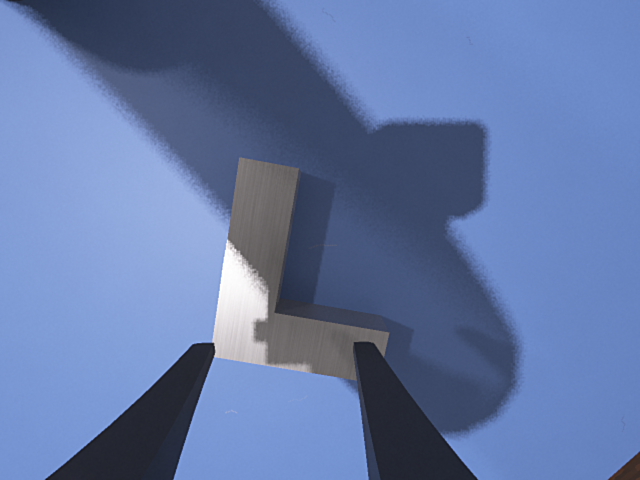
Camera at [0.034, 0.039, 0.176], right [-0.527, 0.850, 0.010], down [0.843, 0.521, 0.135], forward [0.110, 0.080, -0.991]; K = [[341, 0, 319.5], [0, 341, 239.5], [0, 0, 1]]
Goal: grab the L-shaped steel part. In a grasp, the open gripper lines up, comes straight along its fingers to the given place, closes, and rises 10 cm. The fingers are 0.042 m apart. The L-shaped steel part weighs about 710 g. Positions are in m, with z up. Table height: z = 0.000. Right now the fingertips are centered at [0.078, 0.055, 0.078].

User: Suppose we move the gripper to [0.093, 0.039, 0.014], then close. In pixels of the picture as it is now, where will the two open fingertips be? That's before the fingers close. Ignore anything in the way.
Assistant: [208, 297] and [294, 297]

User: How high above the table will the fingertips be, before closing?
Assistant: 0.014 m

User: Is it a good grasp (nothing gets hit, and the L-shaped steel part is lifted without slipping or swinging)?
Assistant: Yes.
